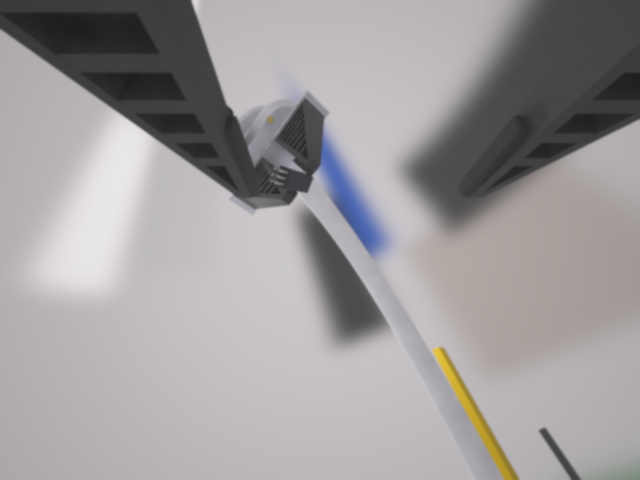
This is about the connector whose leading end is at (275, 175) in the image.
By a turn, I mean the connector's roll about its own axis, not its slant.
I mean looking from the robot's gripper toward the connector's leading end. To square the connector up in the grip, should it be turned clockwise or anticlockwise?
Anticlockwise
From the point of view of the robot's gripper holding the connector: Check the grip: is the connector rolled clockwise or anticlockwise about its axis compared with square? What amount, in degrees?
16° clockwise
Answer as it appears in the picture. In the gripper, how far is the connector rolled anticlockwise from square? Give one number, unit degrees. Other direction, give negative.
16
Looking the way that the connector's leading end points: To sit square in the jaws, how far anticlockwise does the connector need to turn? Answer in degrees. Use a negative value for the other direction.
16
